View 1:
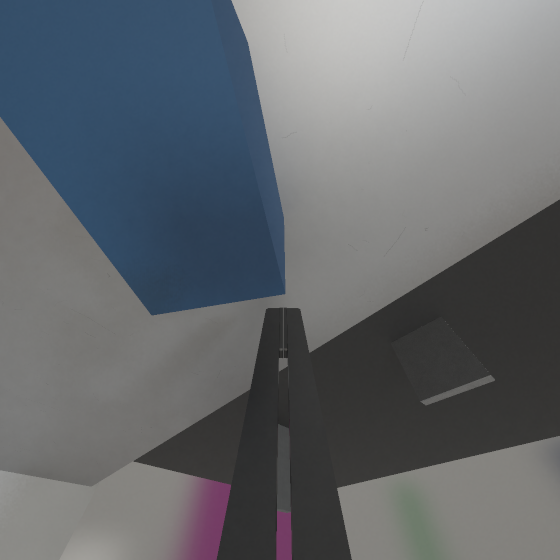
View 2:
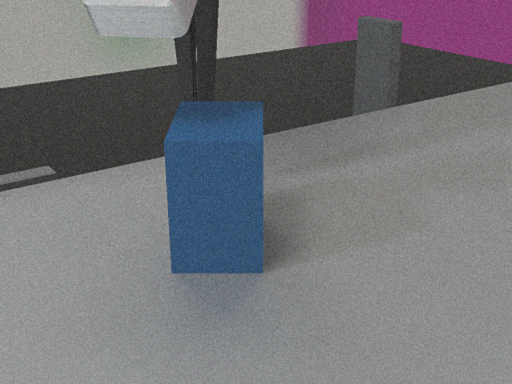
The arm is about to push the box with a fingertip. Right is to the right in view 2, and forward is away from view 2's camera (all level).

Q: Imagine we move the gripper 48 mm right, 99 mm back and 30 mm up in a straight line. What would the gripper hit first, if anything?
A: The box
